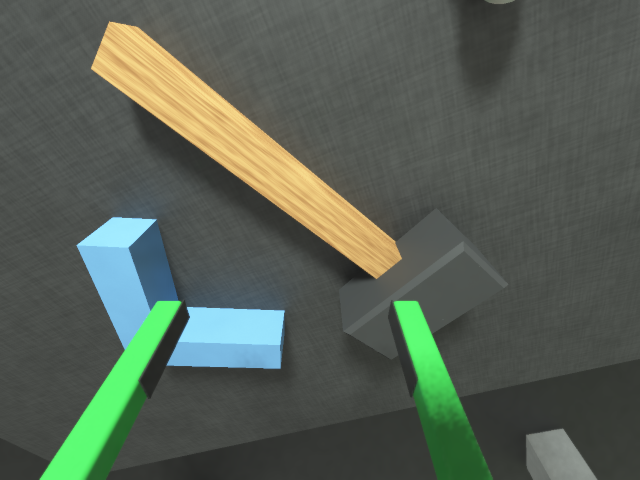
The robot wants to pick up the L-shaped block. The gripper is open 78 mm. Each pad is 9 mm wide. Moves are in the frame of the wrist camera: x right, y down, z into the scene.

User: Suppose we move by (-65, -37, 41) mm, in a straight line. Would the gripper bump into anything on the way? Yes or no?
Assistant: No
